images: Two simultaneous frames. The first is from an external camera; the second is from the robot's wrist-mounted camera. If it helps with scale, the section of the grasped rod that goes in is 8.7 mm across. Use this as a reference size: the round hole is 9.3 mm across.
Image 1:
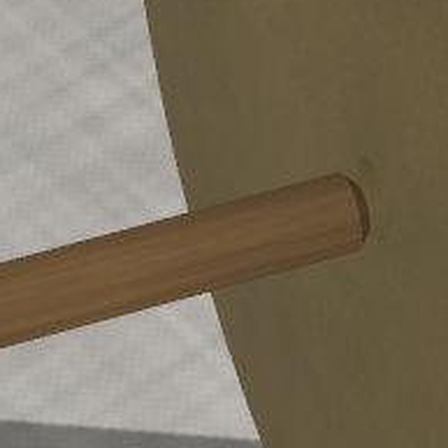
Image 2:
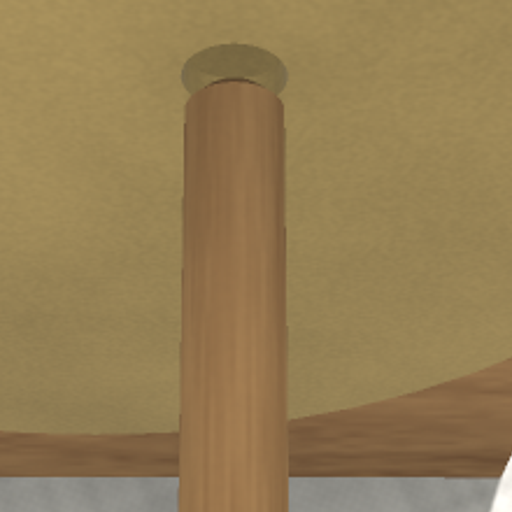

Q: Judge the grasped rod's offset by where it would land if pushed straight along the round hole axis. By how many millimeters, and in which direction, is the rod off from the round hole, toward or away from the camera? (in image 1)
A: 0.7 mm away from the camera

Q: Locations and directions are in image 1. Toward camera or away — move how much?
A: 0.7 mm toward the camera.

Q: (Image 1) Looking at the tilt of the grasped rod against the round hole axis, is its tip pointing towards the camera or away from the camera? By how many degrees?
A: Towards, 1°

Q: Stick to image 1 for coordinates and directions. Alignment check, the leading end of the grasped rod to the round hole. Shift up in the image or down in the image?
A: Up

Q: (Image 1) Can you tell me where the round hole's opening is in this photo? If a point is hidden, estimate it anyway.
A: [373, 199]

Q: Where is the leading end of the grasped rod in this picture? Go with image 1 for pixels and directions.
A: [360, 208]

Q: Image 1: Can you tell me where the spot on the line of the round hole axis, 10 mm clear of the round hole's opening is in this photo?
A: [284, 221]

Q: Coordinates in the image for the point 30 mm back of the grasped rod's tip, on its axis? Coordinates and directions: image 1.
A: [92, 280]

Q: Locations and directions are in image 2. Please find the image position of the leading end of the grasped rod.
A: [234, 97]

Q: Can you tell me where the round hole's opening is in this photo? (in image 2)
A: [234, 77]

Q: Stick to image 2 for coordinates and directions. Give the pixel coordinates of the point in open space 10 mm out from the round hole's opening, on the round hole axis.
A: [233, 175]

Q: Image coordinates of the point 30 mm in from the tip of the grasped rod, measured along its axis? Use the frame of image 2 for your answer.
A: [233, 414]

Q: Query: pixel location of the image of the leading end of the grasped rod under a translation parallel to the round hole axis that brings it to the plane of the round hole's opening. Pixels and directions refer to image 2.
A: [234, 83]

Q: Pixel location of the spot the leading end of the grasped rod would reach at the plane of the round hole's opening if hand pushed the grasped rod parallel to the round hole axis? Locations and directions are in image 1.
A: [372, 205]

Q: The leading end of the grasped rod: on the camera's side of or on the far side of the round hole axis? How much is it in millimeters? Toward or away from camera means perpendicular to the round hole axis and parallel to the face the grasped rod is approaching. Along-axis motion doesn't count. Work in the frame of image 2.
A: Far side, 0.9 mm

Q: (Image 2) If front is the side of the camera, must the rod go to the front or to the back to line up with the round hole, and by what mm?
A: To the front, 0.9 mm.
